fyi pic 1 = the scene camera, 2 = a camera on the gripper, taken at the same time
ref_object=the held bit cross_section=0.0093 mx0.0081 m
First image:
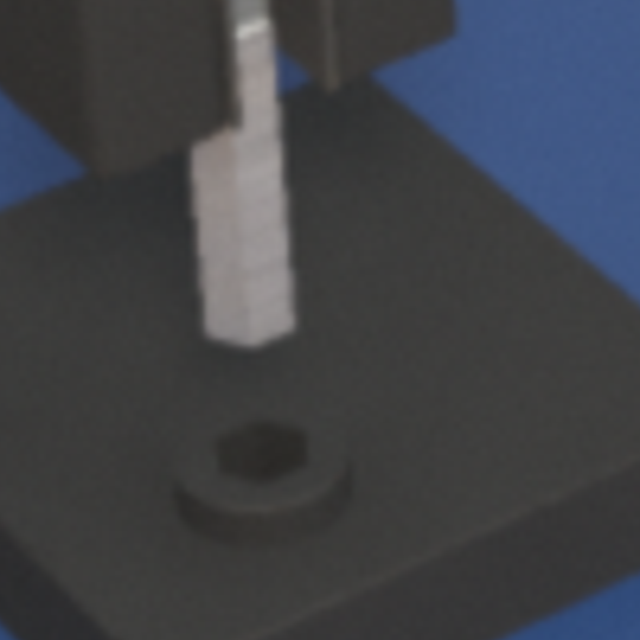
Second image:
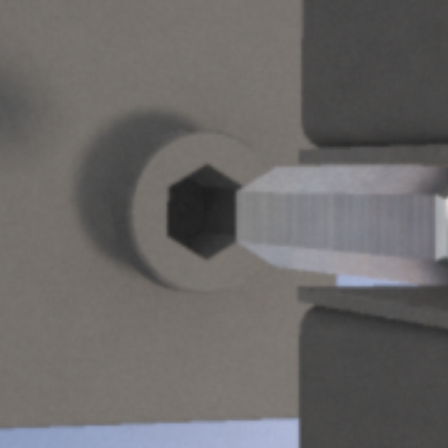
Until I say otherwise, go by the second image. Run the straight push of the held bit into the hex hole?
Yes. It's lined up and straight, so slide it straight in.
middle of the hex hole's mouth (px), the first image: (261, 451)
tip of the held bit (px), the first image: (249, 321)
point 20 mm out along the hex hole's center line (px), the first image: (247, 287)
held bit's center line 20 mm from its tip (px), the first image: (236, 151)
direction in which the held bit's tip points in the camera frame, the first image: [-0.04, 0.80, 0.60]
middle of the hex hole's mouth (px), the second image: (206, 212)
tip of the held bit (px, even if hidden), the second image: (274, 216)
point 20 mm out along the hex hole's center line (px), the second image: (292, 217)
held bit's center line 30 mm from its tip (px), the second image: (444, 225)
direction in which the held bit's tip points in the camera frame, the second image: [-0.26, 0.01, 0.96]
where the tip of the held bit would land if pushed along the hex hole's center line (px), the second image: (207, 212)
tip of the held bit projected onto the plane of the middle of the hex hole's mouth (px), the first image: (261, 452)
